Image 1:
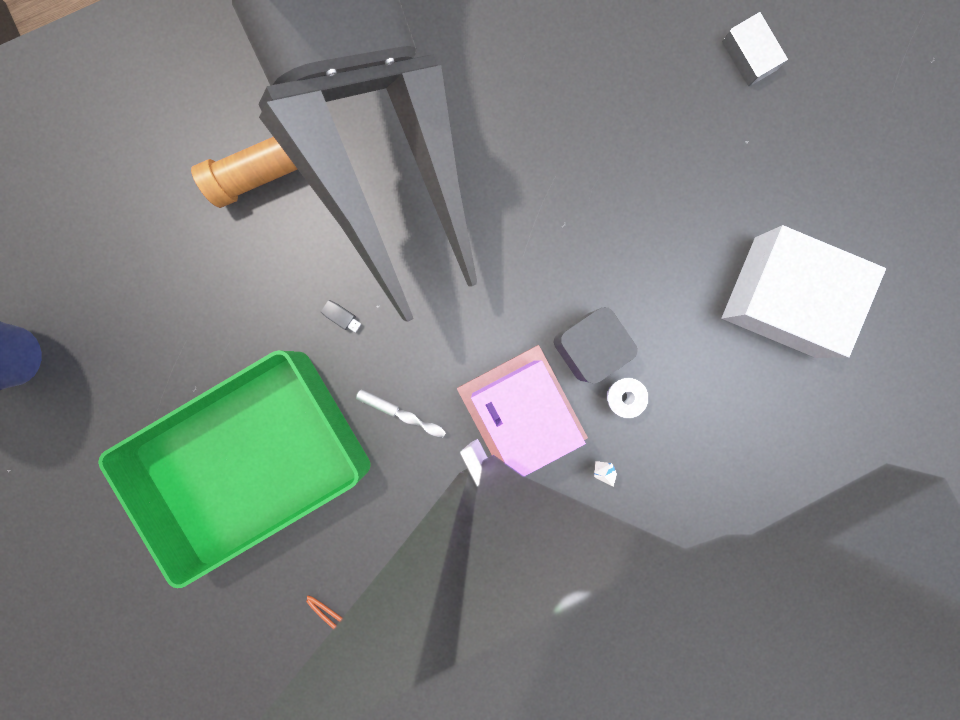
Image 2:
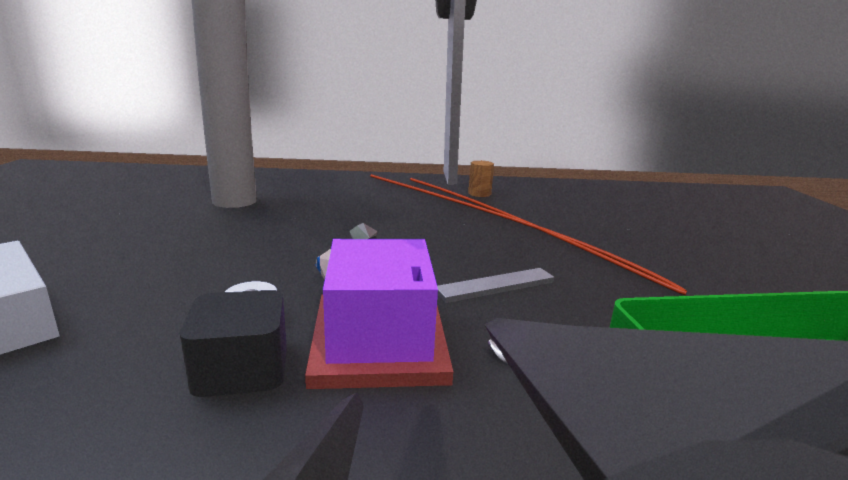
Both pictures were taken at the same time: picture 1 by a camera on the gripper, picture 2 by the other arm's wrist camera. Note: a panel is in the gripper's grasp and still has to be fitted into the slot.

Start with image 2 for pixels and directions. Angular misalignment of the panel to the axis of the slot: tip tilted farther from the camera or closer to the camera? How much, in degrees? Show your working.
If it were straight, the panel would be seen about 75° from end-on
It's seen about 67° from end-on
Its rear end leans 75 - 67 = 8° closer to the camera, so its tip points farther from the camera
Answer: Farther, 8°

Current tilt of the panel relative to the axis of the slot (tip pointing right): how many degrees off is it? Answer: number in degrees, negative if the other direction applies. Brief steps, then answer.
Tip at (450, 178)
50 mm back along its center line: (454, 70)
If it were straight, that would be at (457, 67)
The difference has a component of 3.5 px left
At about 2.3 px/mm, that's 3.5 / 2.3 = 1.5 mm
Its rear end leans asin(1.5 / 50) = 2° that way, so its tip points right
Answer: 2

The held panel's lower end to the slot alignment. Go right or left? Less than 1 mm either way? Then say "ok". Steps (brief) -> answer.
Tip at (450, 178), slot at (416, 273)
Gap along the axis ≈ 46.0 mm
Pushed straight in, it lands at (444, 265)
Its miss has a component of 27.0 px right
Scale that way ≈ 1.99 px/mm
Offset = 27.0 / 1.99 = 13.6 mm
Answer: Left

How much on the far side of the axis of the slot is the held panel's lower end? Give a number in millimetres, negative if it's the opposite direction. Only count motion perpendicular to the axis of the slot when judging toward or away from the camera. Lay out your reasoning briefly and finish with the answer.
Tip at (450, 178), slot at (416, 273)
Gap along the axis ≈ 46.0 mm
Pushed straight in, it lands at (444, 265)
Its miss has a component of 10.1 px farther from the camera
Scale that way ≈ 0.85 px/mm
Offset = 10.1 / 0.85 = 11.9 mm
Answer: 11.9
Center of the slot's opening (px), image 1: (494, 414)
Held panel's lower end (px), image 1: (481, 453)
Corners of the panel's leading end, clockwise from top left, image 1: (470, 442), (477, 438), (491, 465), (484, 469)
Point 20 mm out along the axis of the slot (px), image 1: (495, 418)
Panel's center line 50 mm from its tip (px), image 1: (478, 461)
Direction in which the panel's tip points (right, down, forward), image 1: [0.02, 0.15, 0.99]
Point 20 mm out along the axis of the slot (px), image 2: (418, 236)
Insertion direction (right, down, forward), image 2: [-0.04, 0.93, 0.37]
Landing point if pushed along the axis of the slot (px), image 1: (480, 438)
